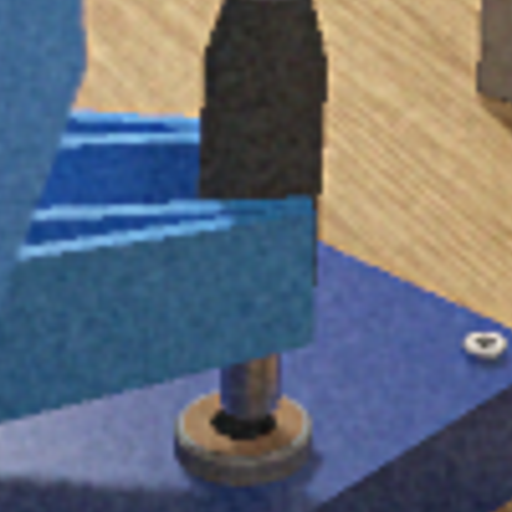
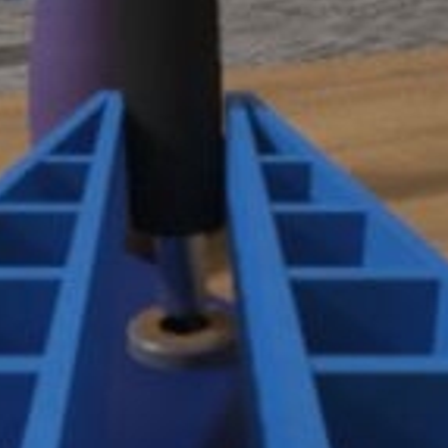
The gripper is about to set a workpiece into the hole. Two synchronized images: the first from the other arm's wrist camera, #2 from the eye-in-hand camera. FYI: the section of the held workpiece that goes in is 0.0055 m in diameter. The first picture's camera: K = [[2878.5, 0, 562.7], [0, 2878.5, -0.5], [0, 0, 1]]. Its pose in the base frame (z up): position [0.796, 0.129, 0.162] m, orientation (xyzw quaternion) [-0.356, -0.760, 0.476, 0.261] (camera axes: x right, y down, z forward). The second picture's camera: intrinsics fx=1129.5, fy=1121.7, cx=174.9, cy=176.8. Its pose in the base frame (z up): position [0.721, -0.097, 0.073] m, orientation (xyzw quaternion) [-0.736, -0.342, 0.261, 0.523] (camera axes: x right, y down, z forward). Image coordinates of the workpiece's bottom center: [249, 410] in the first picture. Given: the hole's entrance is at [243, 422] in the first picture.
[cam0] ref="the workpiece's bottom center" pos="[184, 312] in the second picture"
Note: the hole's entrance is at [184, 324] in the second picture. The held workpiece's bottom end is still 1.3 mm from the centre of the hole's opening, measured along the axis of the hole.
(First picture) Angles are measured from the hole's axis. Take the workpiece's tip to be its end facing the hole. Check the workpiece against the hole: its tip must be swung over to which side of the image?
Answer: Right

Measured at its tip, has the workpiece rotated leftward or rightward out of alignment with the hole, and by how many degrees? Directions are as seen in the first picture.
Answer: Leftward, 2°

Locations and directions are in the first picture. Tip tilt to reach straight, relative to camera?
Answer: 2° away from the camera.

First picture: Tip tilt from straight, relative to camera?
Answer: 2° toward the camera.
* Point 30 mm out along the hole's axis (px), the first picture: [248, 130]
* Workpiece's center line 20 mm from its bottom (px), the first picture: [258, 215]
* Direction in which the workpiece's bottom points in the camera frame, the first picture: [-0.08, 0.92, 0.38]
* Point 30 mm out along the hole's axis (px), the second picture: [177, 65]
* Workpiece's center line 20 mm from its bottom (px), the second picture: [174, 142]
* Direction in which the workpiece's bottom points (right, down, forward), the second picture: [0.05, 0.96, 0.29]
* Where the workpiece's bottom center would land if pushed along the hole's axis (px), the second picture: [184, 322]
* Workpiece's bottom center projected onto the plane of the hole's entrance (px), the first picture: [249, 422]
